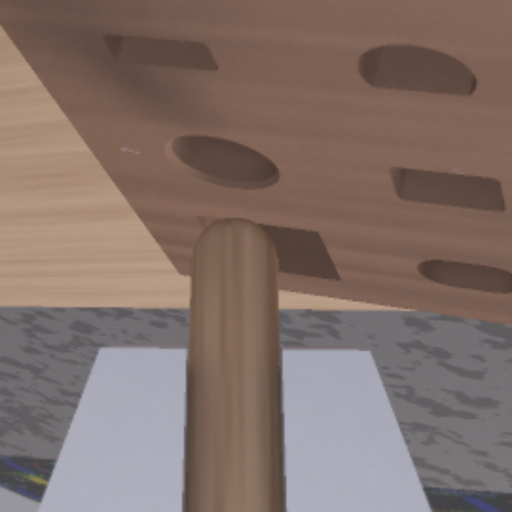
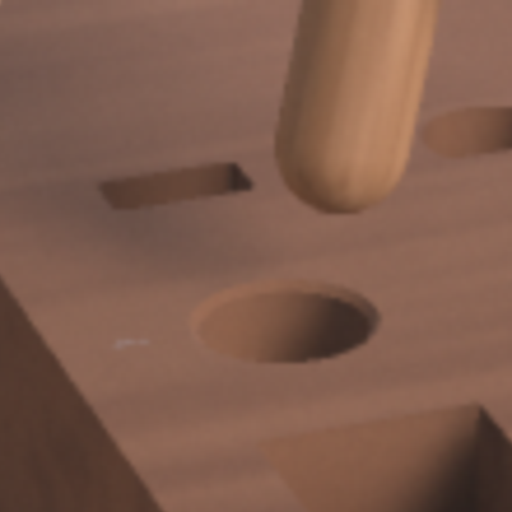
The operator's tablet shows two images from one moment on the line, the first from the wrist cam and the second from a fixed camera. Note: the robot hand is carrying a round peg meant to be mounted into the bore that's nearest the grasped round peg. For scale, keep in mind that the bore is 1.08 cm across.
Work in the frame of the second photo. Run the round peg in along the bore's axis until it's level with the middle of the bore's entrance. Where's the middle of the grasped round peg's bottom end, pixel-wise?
(328, 310)

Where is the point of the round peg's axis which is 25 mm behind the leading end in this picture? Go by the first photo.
(234, 465)

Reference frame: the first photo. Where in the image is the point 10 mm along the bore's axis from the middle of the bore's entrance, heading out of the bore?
(197, 254)

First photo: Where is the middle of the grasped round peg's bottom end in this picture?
(234, 225)

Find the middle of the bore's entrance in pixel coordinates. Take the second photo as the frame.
(284, 320)

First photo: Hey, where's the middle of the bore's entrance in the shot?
(221, 163)

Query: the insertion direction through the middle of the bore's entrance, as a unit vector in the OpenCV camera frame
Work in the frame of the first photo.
[0.26, -0.87, 0.42]

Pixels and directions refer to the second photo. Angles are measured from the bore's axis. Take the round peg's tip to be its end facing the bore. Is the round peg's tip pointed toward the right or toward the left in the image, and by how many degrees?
Toward the left, 12°

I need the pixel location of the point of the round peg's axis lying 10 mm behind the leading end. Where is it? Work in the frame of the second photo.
(361, 47)

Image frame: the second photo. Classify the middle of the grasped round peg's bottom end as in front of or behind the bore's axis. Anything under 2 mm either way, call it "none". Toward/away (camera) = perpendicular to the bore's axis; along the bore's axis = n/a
none

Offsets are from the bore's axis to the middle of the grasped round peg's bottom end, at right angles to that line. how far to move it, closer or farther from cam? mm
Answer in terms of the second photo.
closer, 1.3 mm

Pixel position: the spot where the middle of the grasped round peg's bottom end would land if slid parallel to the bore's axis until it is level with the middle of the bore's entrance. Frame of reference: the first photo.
(249, 165)

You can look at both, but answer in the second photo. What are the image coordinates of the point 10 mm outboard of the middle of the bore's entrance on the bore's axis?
(283, 169)

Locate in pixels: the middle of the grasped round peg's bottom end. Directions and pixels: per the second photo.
(328, 211)

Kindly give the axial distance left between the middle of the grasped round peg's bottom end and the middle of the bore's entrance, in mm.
6.6 mm

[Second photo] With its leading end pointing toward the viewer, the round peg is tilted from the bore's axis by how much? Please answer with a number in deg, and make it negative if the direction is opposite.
15

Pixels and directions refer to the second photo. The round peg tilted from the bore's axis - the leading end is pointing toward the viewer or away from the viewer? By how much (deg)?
toward, 15 deg

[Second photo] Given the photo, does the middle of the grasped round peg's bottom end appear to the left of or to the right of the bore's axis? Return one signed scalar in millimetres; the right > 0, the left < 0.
2.7

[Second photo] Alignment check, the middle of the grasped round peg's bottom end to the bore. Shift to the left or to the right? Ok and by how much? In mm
left, 2.7 mm
